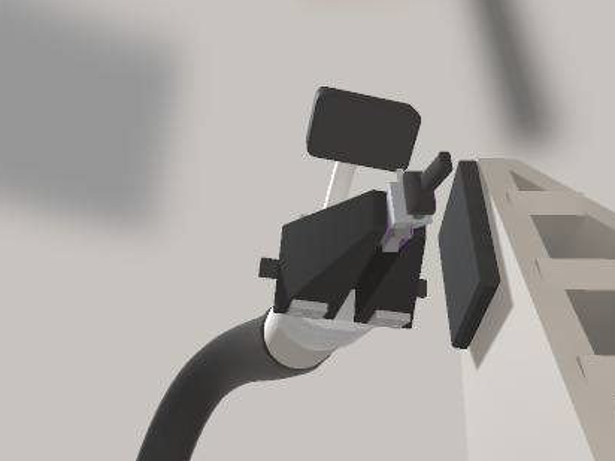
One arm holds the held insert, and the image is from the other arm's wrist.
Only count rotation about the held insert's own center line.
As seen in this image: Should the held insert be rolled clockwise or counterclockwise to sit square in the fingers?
Clockwise
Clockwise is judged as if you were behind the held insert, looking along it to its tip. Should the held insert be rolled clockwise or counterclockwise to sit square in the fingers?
Counterclockwise
